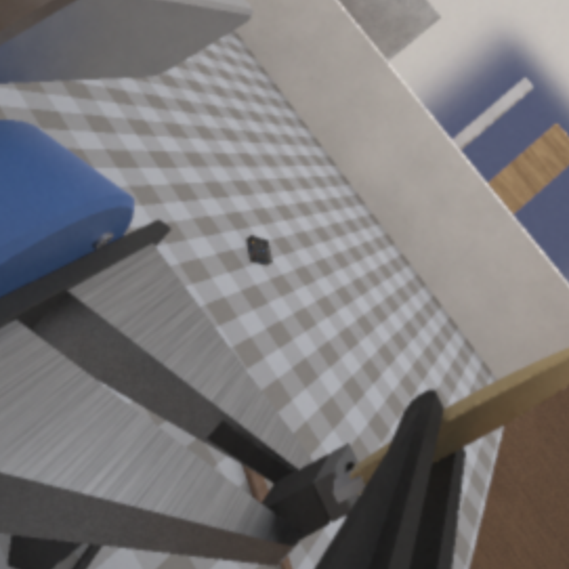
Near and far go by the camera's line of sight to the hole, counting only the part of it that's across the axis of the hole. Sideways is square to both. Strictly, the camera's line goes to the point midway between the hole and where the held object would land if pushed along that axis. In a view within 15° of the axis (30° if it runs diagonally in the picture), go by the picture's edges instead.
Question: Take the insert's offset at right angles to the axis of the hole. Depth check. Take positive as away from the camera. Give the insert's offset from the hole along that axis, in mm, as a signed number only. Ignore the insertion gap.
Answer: -7
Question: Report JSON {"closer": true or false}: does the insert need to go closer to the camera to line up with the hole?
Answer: {"closer": false}
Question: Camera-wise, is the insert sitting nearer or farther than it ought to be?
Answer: nearer
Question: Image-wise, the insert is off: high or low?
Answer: Low
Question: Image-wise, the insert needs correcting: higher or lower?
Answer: Higher
